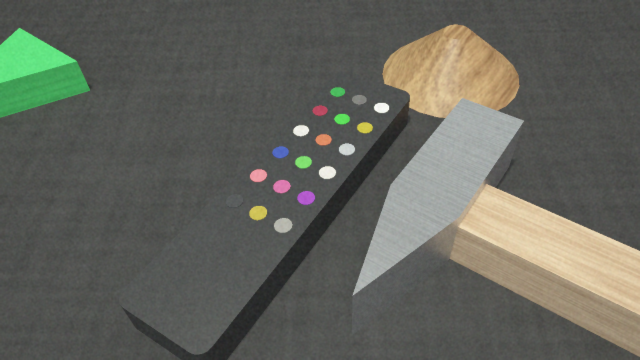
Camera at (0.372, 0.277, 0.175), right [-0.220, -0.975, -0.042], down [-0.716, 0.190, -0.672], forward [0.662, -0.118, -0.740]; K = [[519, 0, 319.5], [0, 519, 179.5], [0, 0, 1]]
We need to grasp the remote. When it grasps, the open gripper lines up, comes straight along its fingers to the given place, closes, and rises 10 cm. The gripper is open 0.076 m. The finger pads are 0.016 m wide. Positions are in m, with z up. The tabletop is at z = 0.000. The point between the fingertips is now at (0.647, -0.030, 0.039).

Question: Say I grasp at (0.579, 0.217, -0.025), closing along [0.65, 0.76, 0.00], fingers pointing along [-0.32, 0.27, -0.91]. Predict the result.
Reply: A finger hits the cone on the way in.
